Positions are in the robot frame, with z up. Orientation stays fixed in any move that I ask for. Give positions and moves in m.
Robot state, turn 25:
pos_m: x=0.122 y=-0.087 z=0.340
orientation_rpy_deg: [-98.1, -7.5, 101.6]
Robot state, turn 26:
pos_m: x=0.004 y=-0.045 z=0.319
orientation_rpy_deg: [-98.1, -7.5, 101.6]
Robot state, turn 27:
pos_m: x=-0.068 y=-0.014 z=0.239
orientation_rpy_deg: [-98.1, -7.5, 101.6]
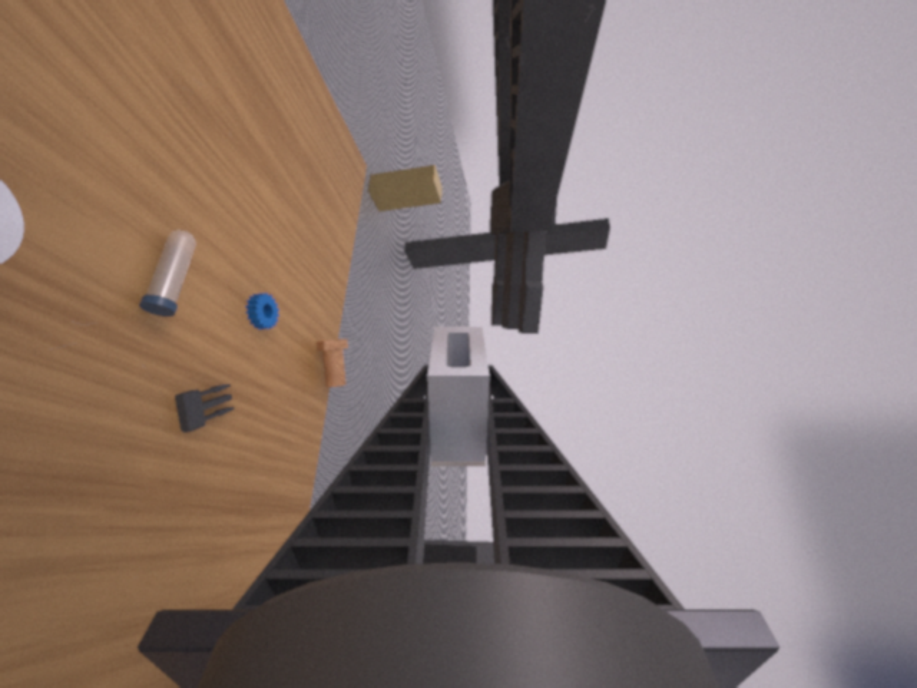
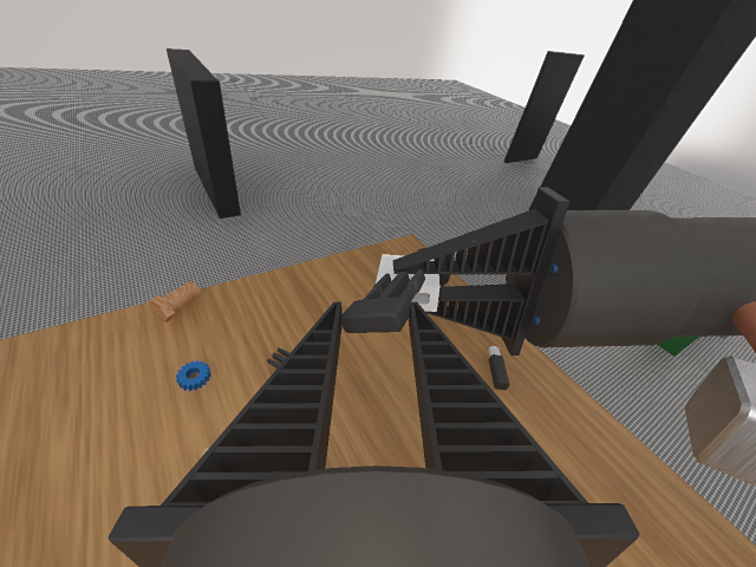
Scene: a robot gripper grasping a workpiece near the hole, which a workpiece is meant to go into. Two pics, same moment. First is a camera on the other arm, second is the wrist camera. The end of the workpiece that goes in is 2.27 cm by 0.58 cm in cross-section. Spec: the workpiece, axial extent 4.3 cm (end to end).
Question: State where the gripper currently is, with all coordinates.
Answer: x=-0.068 y=-0.014 z=0.239

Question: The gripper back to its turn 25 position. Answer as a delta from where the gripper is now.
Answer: x=0.190 y=-0.073 z=0.101
